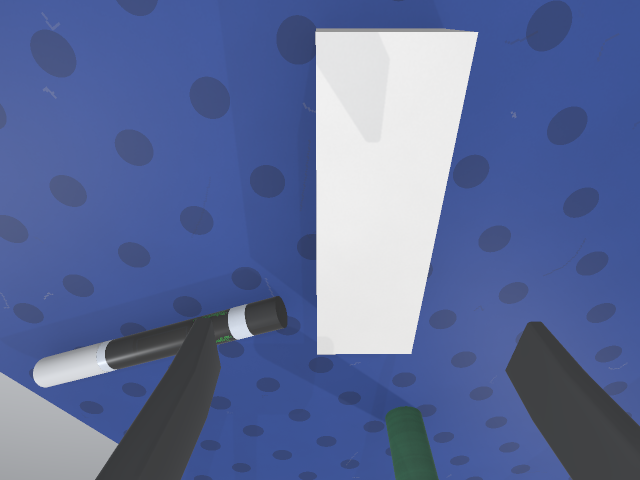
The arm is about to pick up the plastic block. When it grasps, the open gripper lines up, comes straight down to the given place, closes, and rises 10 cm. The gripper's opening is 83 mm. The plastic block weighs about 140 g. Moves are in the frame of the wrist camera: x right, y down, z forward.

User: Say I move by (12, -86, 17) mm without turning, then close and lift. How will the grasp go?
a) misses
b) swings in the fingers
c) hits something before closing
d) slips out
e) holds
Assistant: e

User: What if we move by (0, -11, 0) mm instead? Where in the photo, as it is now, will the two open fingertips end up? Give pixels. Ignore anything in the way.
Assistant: (215, 304) and (514, 308)

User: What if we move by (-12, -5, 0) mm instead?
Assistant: (172, 327) and (472, 330)

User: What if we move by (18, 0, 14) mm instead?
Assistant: (286, 331) and (546, 334)

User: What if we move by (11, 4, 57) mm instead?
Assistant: (280, 314) and (470, 316)

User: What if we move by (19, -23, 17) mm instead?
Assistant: (292, 257) and (546, 261)

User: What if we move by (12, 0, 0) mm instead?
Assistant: (262, 344) and (560, 347)

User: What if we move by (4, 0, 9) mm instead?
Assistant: (238, 336) and (512, 339)
